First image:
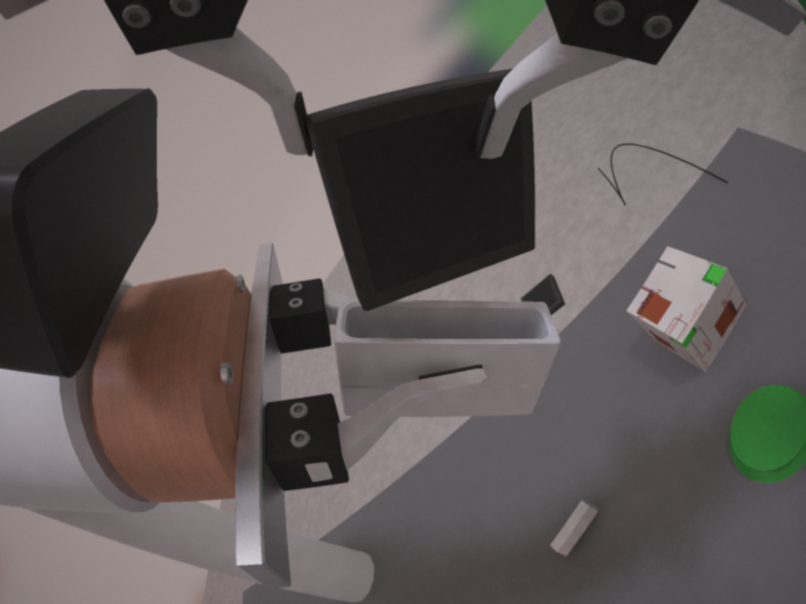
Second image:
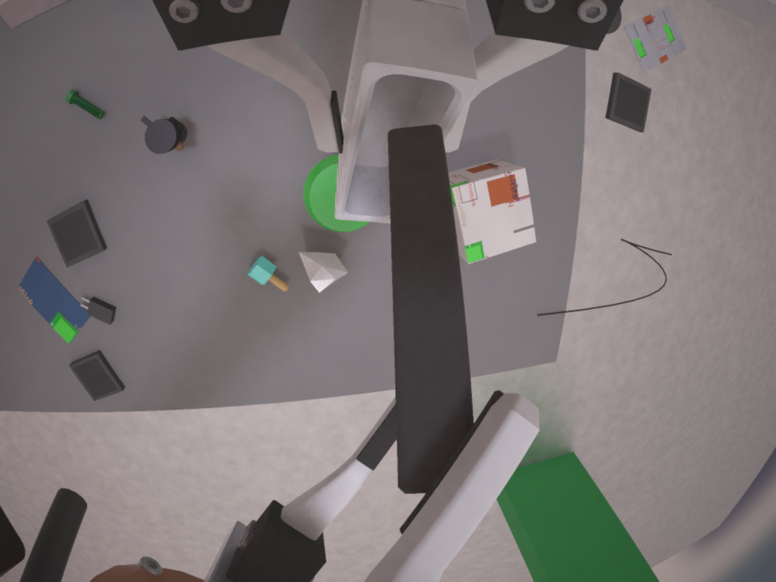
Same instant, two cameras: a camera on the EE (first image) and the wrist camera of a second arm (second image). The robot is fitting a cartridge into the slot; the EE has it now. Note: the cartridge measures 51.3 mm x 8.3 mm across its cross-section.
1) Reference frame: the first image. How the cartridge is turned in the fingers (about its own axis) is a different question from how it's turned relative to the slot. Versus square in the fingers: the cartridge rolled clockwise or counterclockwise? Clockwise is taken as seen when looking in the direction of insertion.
Counterclockwise
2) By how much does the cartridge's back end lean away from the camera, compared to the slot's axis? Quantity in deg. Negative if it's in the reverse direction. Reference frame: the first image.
-2
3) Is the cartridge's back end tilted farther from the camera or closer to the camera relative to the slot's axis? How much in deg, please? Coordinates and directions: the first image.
2° closer
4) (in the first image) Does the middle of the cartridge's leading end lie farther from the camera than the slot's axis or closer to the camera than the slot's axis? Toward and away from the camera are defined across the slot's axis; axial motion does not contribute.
Farther
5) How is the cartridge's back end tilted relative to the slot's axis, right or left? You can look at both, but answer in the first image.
Left
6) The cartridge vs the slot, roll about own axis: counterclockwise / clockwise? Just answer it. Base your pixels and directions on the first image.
Counterclockwise
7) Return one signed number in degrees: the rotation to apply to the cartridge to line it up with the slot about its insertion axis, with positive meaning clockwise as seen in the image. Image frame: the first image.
20
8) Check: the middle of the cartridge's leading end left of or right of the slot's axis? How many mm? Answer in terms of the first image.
1.4 mm left
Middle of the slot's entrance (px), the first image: (449, 319)
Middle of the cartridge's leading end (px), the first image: (449, 272)
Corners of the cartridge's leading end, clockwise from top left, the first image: (359, 296), (520, 239), (533, 250), (366, 311)
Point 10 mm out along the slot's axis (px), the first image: (452, 290)
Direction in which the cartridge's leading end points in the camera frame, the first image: [0.17, 0.76, 0.63]
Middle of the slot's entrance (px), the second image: (386, 169)
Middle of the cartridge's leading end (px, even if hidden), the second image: (426, 216)
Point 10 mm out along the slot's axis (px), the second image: (385, 213)
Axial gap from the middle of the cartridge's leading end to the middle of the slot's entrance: 9.8 mm
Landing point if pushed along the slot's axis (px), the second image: (425, 173)
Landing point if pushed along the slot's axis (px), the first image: (446, 300)
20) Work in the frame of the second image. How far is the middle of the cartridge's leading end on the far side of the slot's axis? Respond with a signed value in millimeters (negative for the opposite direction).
2.0
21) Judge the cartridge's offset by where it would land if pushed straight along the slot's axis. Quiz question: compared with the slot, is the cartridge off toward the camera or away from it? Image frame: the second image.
Away from it
